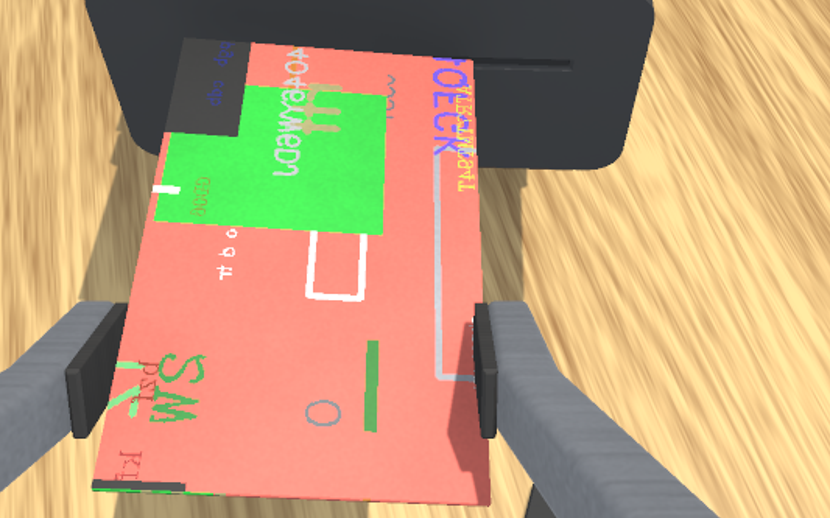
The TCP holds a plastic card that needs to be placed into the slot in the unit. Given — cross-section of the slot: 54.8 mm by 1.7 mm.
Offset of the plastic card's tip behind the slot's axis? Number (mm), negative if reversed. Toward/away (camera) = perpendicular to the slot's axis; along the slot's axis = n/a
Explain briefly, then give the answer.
Tip at (330, 50), slot at (425, 61)
Gap along the axis ≈ 1.2 mm
Pushed straight in, it lands at (330, 45)
Its miss has a component of 6.3 px toward the viewer
Scale that way ≈ 3.85 px/mm
Offset = 6.3 / 3.85 = 1.6 mm
Answer: -1.6
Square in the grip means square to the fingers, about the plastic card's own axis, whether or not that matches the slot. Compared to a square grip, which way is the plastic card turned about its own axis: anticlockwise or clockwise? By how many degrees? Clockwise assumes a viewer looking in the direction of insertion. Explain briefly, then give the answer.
Across its tip, its midline runs from (191, 39) to (465, 60)
Square in the fingers, that would run from (193, 50) to (466, 50)
So it's rolled about 6° clockwise
Answer: Clockwise, 6 degrees
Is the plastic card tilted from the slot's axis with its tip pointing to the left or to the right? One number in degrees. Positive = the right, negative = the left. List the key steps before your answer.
Tip at (330, 50)
50 mm back along its center line: (312, 274)
If it were straight, that would be at (299, 271)
The difference has a component of 12.8 px to the right
At about 6.39 px/mm, that's 12.8 / 6.39 = 2.0 mm
Its back end leans asin(2.0 / 50) = 2° that way, so its tip points to the left
Answer: -2
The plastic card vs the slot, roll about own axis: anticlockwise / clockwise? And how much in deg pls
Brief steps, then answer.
Across its tip, its midline runs from (191, 39) to (465, 60)
Matched to the slot, that would run from (193, 50) to (466, 50)
So it's rolled about 6° clockwise
Answer: Clockwise, 6 degrees
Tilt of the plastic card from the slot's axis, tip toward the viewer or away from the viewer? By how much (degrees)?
Toward, 1 degree
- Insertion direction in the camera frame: [0.04, -0.79, 0.61]
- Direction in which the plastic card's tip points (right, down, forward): [0.00, -0.80, 0.59]
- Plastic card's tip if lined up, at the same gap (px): (425, 66)
